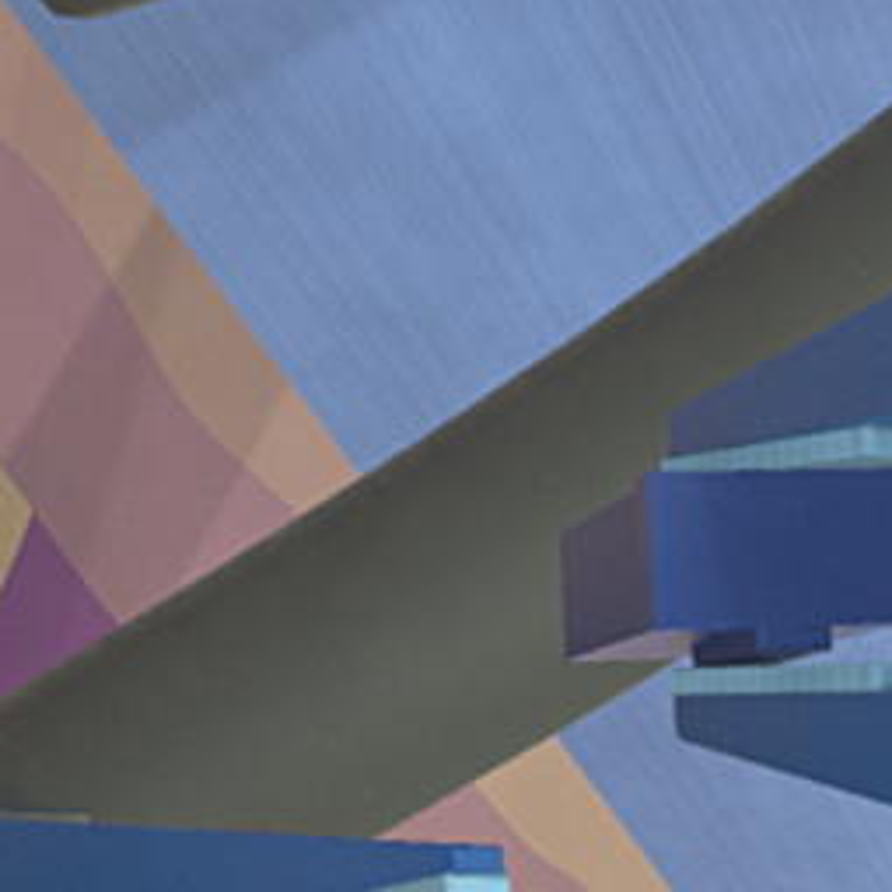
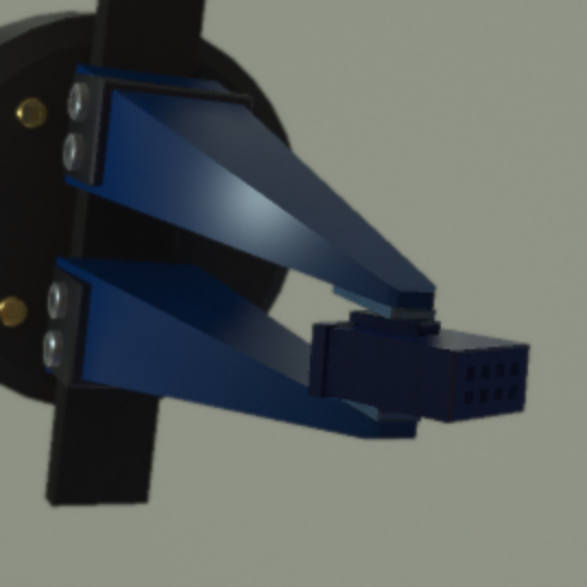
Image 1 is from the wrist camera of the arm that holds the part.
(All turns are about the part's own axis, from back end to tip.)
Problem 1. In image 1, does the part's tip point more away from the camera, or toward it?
Away
